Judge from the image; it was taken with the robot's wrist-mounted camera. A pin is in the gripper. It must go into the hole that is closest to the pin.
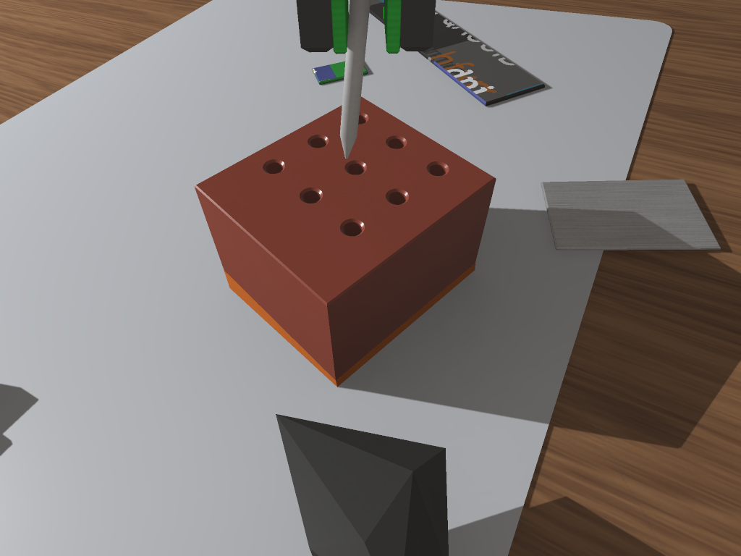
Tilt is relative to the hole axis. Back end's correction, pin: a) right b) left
b

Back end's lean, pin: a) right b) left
a

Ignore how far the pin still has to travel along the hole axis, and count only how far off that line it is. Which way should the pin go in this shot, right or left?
It should go right.

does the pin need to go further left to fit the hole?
no

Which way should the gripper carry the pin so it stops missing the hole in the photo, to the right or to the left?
It should carry it to the right.

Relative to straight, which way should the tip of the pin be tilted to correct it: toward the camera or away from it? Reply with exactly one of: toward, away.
away

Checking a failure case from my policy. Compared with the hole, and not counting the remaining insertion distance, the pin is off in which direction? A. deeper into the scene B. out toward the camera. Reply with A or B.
A

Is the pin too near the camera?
No

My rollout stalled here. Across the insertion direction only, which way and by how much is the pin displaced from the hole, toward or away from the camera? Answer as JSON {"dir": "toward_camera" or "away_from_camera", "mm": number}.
{"dir": "away_from_camera", "mm": 3.2}
